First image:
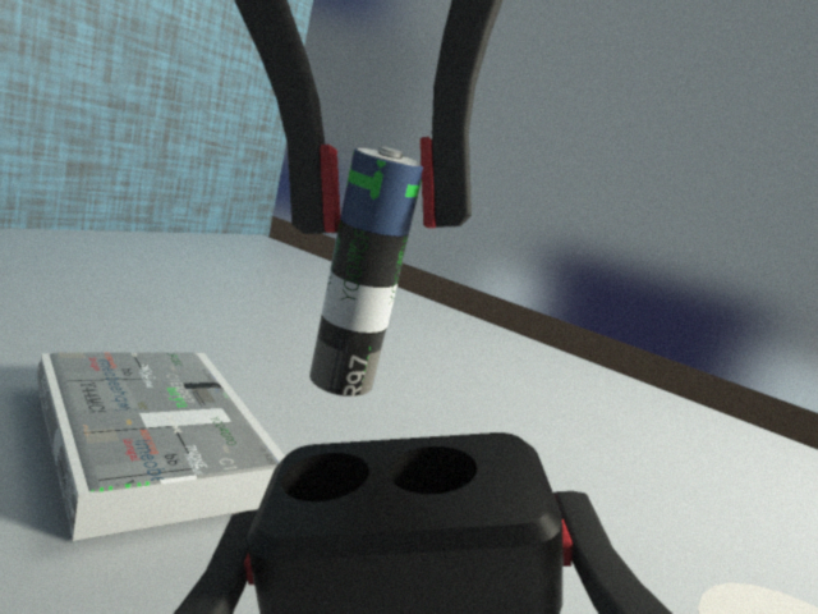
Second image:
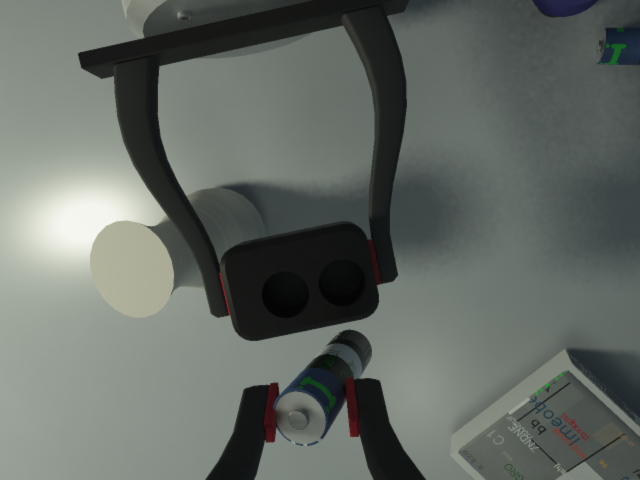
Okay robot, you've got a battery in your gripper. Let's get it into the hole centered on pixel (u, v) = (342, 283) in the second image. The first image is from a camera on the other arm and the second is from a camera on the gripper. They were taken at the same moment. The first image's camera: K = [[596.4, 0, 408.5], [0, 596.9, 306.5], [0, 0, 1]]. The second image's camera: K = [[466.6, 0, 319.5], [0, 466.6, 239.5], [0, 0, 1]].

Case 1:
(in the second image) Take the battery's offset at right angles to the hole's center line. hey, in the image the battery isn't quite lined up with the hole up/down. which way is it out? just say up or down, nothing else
down

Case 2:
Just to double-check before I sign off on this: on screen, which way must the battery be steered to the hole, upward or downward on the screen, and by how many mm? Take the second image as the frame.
Upward, 21.0 mm

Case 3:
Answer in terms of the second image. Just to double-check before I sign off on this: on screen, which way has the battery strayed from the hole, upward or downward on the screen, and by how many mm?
Downward, 21.0 mm

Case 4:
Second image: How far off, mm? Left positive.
-2.7 mm

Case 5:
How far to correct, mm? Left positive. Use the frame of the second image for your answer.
2.7 mm

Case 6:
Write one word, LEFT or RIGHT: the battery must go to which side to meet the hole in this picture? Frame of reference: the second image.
LEFT

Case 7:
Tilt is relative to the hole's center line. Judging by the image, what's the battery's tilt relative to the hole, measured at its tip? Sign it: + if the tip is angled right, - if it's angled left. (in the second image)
18°

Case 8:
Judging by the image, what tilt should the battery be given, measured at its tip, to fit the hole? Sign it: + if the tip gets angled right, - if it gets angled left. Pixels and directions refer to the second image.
-18°

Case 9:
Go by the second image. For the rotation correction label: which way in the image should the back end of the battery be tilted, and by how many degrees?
Right, 18°
